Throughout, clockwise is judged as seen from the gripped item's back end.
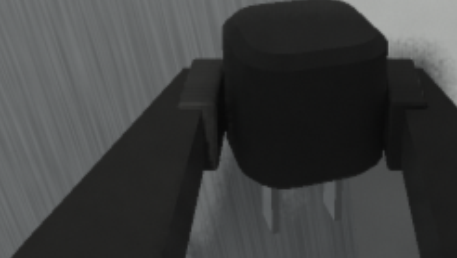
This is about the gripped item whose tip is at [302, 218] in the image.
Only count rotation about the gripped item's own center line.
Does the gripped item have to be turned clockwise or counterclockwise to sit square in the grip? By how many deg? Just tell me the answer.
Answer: clockwise, 18.1 deg
